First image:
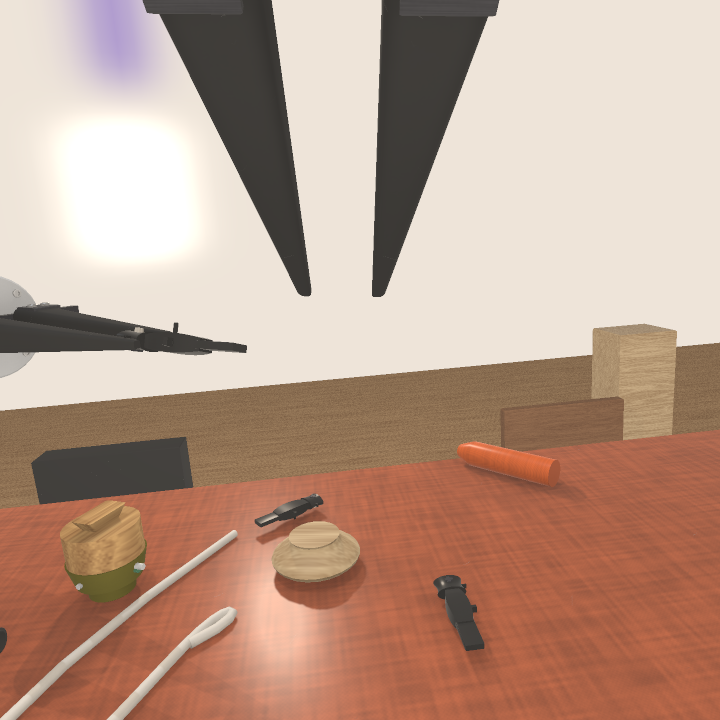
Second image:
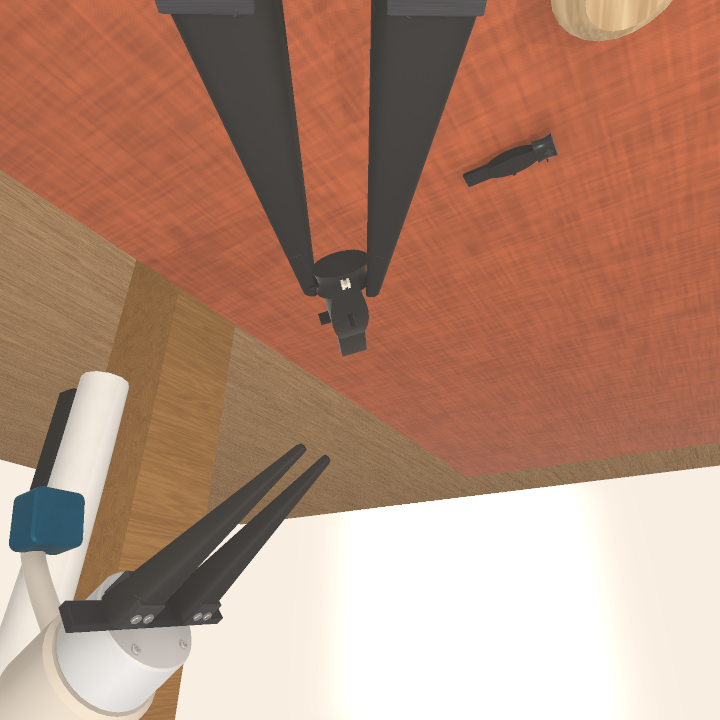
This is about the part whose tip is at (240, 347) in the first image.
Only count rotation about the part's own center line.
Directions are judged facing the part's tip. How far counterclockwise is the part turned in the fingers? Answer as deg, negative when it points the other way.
-17
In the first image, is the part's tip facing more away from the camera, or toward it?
toward
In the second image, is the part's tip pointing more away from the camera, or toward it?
away
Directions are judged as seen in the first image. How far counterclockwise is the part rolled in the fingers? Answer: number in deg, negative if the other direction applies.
-17
